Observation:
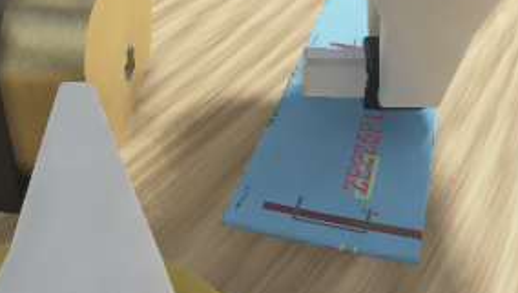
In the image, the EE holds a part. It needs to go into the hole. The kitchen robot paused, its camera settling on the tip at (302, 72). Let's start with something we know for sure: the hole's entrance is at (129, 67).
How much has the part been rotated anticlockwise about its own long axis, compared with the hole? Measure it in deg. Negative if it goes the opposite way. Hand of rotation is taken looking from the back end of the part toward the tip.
0
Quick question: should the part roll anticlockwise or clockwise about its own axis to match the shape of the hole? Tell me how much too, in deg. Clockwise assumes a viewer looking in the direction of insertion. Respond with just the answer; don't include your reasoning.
0 degrees
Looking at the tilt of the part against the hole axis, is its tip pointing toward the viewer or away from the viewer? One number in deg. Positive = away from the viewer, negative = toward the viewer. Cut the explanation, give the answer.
0
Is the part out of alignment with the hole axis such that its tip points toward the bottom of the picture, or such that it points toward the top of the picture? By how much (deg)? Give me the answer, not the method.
0 degrees
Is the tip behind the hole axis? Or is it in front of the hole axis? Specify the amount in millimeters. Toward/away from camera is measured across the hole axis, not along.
Can't tell exactly from this view: somewhere between 6 mm in front and 4 mm behind. A closer look or another angle would help.
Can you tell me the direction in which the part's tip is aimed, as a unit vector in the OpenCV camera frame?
[-0.99, -0.02, 0.13]
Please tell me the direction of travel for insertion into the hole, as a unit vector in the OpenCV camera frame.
[-0.99, -0.02, 0.12]
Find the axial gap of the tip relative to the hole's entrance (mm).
43 mm
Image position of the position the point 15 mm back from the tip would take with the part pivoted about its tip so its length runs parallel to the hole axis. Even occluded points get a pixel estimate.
(363, 72)
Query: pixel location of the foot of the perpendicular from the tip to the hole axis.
(302, 72)
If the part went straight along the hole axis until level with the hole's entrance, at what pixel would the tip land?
(129, 67)
